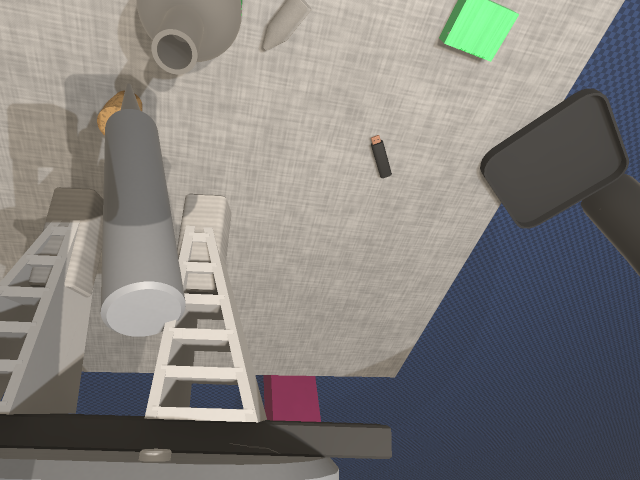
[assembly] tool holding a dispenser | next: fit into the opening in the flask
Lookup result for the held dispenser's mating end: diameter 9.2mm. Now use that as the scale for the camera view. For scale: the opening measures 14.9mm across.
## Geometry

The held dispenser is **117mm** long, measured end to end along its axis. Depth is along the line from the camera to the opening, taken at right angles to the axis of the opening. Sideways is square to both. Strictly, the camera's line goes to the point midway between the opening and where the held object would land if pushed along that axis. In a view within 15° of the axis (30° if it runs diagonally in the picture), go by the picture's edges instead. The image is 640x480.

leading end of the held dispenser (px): (128, 86)
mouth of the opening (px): (174, 52)
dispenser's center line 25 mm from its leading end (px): (130, 114)
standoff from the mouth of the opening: 33 mm
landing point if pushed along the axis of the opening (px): (143, 55)

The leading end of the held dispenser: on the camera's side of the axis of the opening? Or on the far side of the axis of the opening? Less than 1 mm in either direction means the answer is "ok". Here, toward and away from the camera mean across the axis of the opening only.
far side

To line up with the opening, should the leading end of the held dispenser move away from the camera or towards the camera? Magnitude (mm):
8 mm towards

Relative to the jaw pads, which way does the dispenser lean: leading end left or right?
left

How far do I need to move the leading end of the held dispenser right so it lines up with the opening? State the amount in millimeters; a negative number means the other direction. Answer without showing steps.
11

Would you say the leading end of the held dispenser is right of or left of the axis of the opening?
left

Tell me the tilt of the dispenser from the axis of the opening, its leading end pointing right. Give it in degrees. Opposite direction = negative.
-10
